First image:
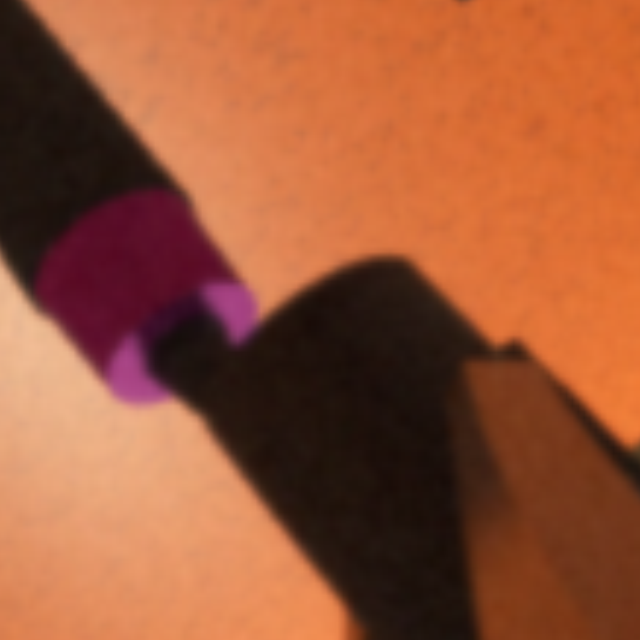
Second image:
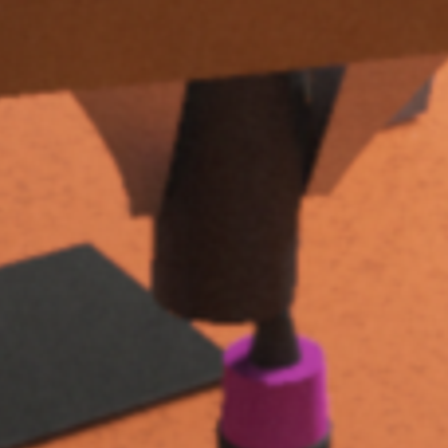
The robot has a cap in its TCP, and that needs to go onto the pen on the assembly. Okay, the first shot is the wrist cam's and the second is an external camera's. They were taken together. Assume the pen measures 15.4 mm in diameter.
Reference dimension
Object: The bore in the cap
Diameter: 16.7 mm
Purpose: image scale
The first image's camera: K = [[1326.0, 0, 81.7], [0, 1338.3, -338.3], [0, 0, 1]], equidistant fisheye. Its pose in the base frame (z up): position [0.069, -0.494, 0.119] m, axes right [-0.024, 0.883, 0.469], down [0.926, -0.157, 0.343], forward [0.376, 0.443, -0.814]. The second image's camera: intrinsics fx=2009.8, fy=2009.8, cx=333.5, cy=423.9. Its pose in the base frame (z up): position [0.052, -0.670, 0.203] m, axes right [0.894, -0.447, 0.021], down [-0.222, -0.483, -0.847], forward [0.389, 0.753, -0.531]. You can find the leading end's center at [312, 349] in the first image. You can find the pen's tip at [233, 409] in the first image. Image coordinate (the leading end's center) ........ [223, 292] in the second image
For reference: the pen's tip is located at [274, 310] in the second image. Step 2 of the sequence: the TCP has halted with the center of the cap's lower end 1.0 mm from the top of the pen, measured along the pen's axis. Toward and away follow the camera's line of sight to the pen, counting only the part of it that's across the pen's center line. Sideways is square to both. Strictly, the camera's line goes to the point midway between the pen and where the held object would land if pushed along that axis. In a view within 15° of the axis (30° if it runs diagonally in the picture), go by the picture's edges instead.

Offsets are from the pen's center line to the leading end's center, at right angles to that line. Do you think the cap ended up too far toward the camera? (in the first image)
Yes

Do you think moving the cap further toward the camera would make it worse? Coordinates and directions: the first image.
Yes

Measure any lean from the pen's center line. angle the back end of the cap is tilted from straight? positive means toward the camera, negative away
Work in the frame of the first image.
-2.3°

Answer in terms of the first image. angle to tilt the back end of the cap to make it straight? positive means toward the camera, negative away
+2.3°
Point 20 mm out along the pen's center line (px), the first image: [390, 598]
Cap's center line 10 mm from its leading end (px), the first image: [392, 441]
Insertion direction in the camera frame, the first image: [-0.47, -0.34, 0.81]
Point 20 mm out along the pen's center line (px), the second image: [275, 176]
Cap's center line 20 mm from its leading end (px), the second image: [227, 157]
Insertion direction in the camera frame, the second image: [-0.02, 0.85, 0.53]
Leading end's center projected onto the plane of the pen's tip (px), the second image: [223, 299]
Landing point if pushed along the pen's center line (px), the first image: [304, 340]

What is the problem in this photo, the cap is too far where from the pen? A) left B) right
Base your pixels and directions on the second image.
A

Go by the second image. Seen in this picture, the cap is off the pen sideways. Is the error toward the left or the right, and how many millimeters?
Toward the left, 6.9 mm
